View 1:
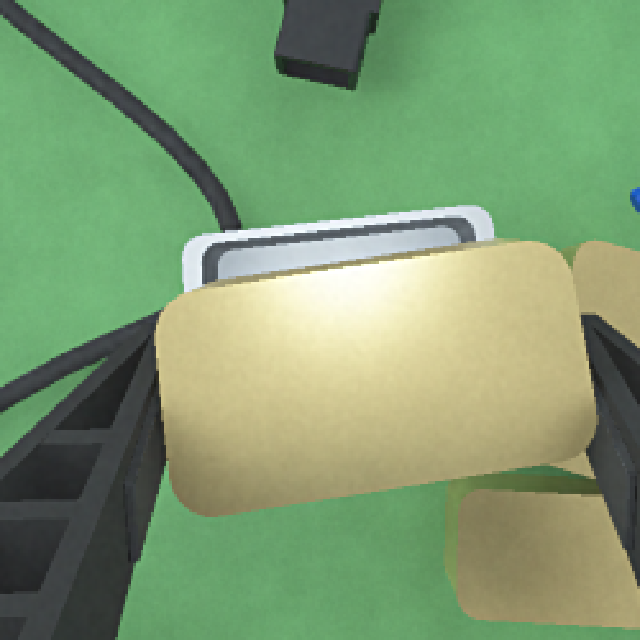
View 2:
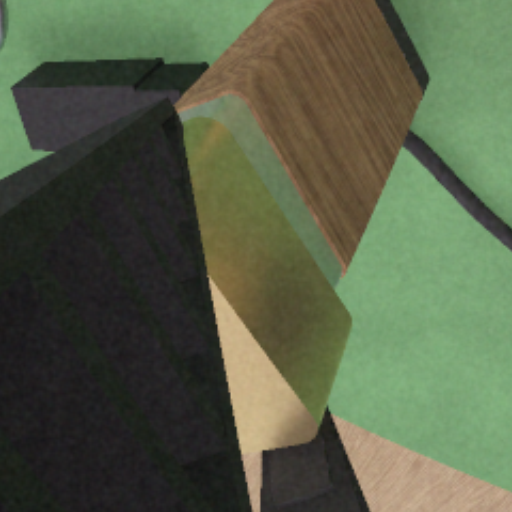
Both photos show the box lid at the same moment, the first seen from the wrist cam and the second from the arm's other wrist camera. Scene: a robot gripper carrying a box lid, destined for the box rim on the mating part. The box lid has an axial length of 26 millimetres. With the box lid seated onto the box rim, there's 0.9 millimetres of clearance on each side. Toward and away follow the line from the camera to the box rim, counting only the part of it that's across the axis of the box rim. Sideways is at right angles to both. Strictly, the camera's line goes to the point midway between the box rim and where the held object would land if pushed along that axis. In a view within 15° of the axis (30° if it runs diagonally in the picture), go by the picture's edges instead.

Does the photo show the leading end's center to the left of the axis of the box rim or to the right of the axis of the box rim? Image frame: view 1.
right
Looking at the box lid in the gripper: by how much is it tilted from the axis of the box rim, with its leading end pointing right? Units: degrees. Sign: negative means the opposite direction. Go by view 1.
0
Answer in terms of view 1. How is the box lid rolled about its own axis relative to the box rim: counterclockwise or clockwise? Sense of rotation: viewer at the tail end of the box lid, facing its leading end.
counterclockwise
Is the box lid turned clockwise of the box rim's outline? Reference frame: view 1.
No.
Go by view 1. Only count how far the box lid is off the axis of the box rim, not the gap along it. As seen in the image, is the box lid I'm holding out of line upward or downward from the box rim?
downward
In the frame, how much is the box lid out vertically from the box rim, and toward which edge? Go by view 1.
8 mm, toward the bottom edge
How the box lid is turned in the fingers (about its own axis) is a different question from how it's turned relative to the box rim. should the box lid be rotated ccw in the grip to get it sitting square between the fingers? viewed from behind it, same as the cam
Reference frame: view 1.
no
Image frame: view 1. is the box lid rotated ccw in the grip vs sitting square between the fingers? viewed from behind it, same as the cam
yes
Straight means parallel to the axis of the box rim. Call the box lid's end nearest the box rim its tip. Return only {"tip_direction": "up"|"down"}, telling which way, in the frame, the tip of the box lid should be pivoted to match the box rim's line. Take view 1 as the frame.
{"tip_direction": "down"}
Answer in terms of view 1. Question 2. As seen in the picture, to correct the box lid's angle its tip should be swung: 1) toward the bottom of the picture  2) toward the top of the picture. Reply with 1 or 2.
1
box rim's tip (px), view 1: [344, 293]
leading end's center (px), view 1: [369, 348]
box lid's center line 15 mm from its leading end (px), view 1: [372, 362]
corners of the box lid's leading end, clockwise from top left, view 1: [185, 284], [527, 233], [558, 413], [205, 469]
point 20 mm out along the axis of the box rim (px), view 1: [344, 290]
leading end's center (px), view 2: [234, 247]
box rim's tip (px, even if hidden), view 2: [210, 263]
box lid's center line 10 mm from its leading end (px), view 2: [215, 281]
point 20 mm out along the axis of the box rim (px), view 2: [162, 332]
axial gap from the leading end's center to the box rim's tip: 1 mm
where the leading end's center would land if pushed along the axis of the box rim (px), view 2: [237, 242]
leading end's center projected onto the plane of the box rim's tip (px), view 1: [369, 348]
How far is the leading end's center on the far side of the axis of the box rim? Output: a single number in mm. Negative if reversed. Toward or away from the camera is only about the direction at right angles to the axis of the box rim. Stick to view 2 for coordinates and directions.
-8
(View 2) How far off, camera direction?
8 mm too close to the camera.
